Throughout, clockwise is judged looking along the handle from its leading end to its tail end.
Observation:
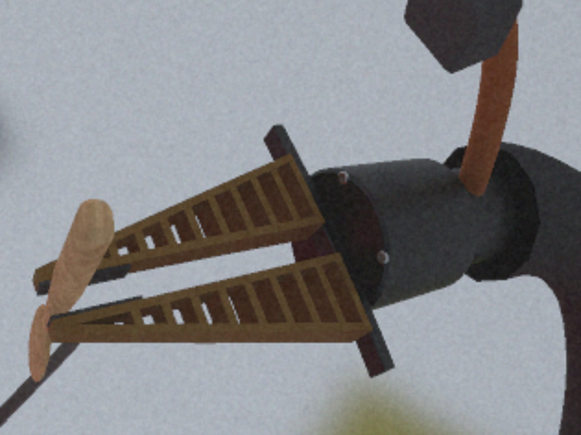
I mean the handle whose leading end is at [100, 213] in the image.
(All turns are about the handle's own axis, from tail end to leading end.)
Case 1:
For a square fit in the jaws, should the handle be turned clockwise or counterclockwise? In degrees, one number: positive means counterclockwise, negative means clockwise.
15

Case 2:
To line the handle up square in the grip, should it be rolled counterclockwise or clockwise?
Counterclockwise
